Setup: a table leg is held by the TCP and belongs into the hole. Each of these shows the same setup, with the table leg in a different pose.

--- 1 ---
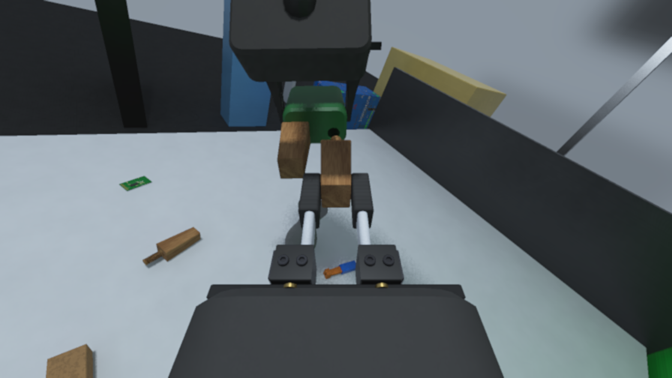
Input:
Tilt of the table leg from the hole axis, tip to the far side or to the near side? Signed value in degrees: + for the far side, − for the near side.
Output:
+3
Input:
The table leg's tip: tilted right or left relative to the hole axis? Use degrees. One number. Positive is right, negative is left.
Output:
+3
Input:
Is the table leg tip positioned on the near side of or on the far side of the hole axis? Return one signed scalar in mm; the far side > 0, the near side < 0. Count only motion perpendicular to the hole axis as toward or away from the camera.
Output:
+0.8
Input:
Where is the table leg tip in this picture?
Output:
(336, 140)

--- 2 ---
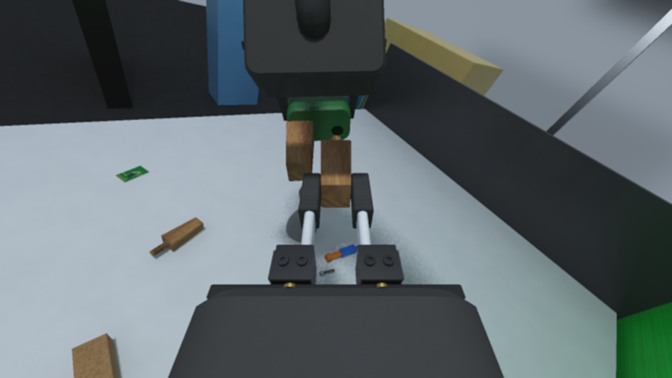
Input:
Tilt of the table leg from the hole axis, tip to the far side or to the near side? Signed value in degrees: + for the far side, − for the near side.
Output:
+9
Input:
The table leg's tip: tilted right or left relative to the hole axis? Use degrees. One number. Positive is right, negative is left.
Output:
+4
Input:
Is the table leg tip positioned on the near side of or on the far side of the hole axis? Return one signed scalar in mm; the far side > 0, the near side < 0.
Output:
-0.6
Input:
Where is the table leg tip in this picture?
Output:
(336, 140)
